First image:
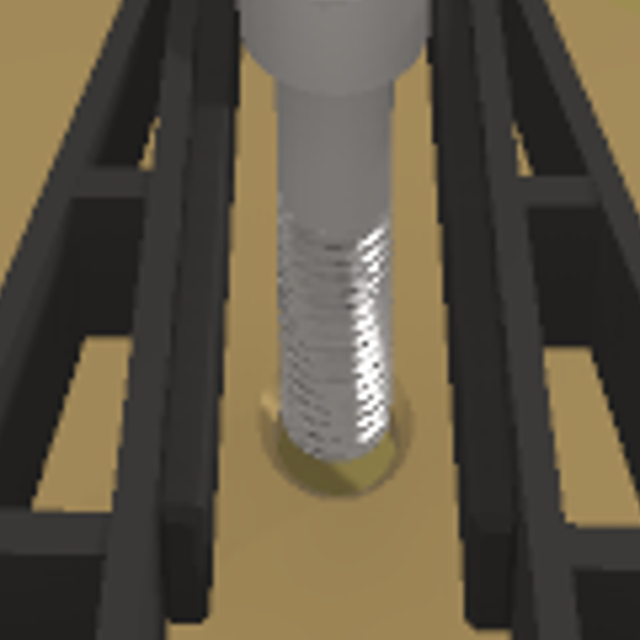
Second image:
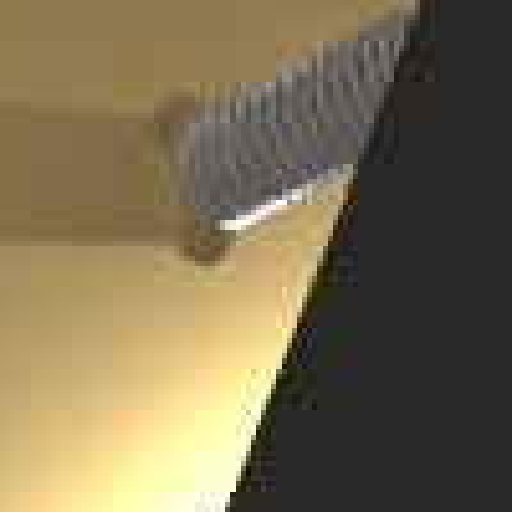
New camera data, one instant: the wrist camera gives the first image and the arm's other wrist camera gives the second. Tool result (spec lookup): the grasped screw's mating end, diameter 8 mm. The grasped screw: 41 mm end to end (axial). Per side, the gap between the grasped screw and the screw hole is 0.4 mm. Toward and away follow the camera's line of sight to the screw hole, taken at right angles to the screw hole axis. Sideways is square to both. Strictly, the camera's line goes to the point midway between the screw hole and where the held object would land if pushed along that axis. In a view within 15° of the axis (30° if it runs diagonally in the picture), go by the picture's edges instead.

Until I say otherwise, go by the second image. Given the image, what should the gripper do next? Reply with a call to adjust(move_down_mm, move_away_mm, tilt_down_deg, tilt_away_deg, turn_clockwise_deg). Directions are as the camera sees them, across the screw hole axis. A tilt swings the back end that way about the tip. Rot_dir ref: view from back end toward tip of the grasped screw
adjust(-0.2, 0.2, 0, 0, 0)
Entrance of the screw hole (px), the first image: [335, 419]
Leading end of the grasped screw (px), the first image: [335, 408]
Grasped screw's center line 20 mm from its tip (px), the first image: [334, 183]
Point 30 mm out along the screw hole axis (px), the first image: [333, 76]
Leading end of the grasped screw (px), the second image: [209, 172]
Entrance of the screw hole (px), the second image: [193, 176]
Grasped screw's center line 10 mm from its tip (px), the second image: [331, 111]
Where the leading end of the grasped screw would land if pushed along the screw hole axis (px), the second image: [193, 180]
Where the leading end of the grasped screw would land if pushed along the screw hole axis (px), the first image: [335, 423]
